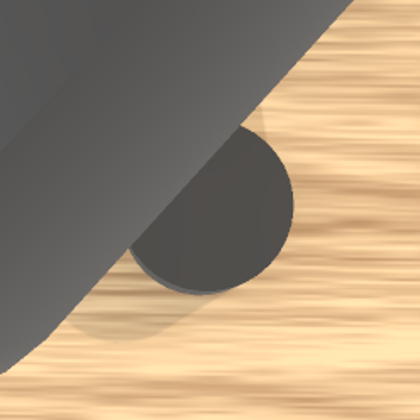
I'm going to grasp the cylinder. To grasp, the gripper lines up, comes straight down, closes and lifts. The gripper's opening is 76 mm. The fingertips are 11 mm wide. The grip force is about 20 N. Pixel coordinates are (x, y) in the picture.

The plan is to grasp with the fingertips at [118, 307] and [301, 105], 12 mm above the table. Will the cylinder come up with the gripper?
Yes
